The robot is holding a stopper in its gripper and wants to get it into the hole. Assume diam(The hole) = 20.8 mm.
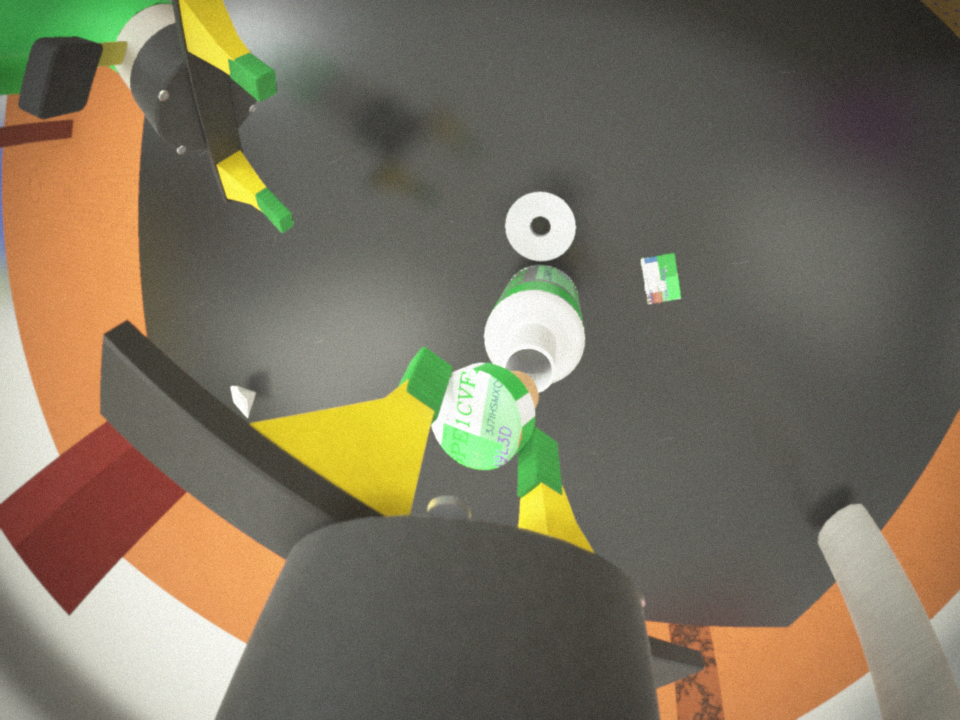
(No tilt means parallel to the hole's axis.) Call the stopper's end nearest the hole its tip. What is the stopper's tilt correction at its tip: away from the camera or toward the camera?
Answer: The tip needs 8° toward the camera.
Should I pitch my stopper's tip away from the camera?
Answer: No.
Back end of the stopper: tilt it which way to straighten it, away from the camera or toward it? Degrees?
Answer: Away from the camera, 8°
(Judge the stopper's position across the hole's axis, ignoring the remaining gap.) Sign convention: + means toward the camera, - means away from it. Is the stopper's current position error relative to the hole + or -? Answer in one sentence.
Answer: The error is +.
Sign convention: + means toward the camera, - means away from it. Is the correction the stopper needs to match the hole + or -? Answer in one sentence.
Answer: The correction is -.
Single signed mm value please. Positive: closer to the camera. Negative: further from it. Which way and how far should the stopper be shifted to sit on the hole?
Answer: -11.5
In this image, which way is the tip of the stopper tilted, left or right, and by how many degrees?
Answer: Right, 19 degrees
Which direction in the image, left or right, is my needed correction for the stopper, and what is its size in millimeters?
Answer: Right, 2.6 mm
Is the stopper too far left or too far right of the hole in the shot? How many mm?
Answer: Left, 2.6 mm
